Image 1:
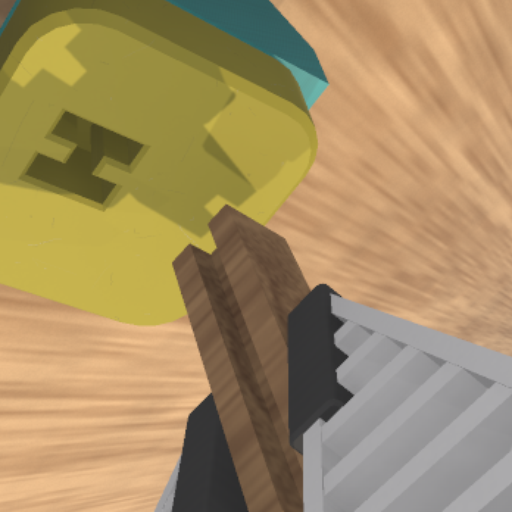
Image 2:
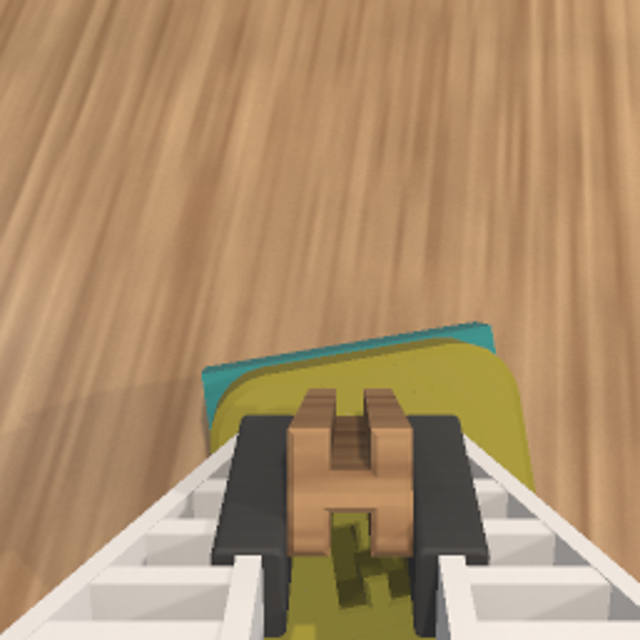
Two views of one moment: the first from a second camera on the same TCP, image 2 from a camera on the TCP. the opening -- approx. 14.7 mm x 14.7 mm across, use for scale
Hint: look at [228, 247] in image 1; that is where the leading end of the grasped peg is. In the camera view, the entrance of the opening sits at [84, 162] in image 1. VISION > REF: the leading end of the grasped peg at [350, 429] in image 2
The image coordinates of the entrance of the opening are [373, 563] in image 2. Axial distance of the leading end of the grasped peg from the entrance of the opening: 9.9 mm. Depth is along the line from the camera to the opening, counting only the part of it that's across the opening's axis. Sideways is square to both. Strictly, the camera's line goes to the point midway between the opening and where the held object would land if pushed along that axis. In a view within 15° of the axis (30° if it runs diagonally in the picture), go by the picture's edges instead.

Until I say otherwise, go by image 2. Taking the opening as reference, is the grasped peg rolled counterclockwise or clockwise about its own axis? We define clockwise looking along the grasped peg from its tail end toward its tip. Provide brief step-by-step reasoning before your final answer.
Across its tip, its midline runs from [313, 429] to [387, 429]
Matched to the opening, that would run from [313, 435] to [386, 423]
So it's rolled about 9° clockwise
Final answer: Clockwise
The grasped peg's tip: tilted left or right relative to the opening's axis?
Right
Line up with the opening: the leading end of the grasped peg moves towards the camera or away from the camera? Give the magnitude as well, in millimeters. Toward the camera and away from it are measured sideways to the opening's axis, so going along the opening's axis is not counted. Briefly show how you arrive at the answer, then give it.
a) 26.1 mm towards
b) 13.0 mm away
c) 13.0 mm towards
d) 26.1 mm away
Image 2: tip at [350, 429], opening at [373, 563]
Image 1: tip at [228, 247], opening at [84, 162]
Let g be the gap along the axis, d the offset away from image 2's camera, and s the offset to the right in image 2
s ≈ 7.2 mm
In image 2 it looks -21.6 mm out along the axis: 0.33 g + 0.94 d - 0.06 s = -21.6
In image 1 it looks 15.3 mm out along the axis: 0.59 g - 0.14 d + 0.79 s = 15.3
Solving: g = 10.1 mm, d = -26.1 mm
Final answer: d
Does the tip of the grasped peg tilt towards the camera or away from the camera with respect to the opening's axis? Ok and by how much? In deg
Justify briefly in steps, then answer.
Tip at [350, 429]
50 mm back along its center line: [350, 485]
If it were straight, that would be at [398, 502]
The difference has a component of 37.9 px towards the camera
At about 8.31 px/mm, that's 37.9 / 8.31 = 4.6 mm
Its tail end leans asin(4.6 / 50) = 5° that way, so its tip points away from the camera
Final answer: Away, 5°
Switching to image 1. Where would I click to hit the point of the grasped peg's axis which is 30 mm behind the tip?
[278, 372]
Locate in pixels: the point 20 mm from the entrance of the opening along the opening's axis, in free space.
[85, 240]
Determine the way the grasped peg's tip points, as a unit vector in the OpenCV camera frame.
[-0.29, -0.53, 0.79]
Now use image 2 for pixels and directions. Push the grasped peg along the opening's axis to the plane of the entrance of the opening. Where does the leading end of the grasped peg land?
[344, 420]
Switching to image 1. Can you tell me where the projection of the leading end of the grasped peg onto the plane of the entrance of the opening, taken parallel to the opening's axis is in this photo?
[220, 211]
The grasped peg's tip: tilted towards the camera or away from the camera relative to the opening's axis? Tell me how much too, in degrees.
Away, 3°
